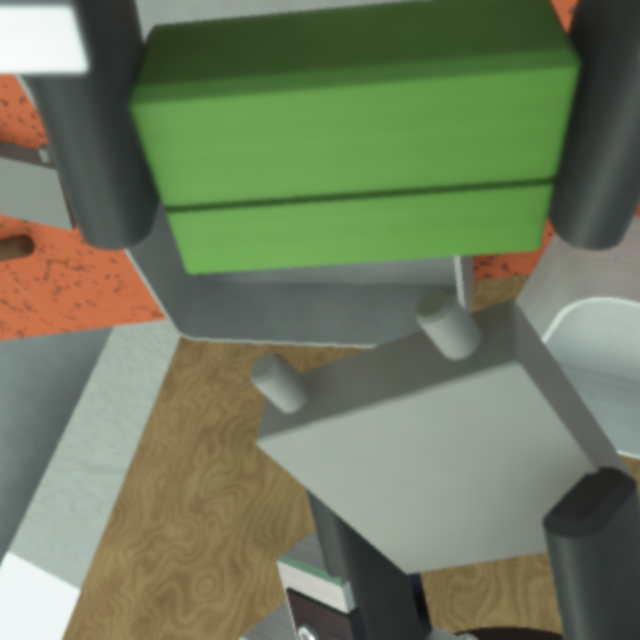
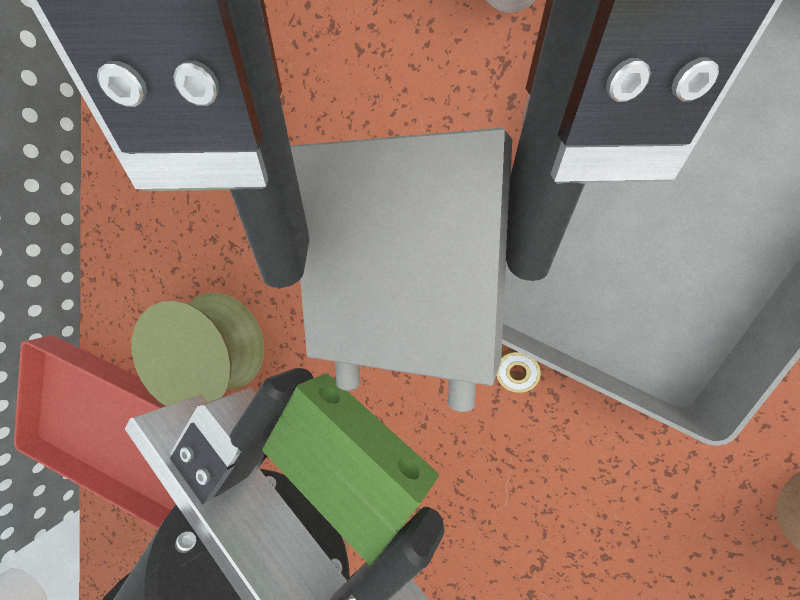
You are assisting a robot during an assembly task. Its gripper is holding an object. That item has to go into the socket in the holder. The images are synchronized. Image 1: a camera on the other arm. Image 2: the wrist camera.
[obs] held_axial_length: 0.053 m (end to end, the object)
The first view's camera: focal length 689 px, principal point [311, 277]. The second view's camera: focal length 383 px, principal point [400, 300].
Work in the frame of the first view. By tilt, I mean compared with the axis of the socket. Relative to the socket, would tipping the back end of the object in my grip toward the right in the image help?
No

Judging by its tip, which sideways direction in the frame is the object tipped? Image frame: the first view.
Left

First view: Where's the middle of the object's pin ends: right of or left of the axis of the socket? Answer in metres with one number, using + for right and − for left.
-0.0033

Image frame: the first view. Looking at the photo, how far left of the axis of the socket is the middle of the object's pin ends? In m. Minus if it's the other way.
0.0033

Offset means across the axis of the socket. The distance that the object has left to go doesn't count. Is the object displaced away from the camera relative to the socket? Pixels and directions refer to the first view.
No

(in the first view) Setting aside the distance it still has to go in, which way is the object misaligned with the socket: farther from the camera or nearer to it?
Nearer

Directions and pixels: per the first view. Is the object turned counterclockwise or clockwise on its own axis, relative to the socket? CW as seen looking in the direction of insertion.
Counterclockwise

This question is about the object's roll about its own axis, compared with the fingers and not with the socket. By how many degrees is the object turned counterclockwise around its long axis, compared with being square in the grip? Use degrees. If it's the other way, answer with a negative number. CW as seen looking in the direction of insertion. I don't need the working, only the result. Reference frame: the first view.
-24

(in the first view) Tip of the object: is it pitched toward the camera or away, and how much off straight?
Away, 11°

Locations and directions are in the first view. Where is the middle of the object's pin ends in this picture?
[341, 336]

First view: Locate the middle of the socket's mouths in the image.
[357, 221]

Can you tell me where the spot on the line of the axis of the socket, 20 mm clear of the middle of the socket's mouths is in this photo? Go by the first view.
[364, 324]

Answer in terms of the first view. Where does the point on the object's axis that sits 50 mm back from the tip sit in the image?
[505, 516]

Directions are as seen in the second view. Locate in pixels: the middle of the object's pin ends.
[401, 395]

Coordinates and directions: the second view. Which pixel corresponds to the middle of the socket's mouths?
[367, 430]

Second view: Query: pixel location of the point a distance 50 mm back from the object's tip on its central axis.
[397, 159]

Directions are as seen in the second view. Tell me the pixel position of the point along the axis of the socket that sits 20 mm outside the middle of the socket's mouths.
[407, 369]

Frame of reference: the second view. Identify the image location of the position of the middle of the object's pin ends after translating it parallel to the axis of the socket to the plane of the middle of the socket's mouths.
[367, 446]

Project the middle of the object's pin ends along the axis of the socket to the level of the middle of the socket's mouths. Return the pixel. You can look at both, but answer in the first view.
[331, 250]
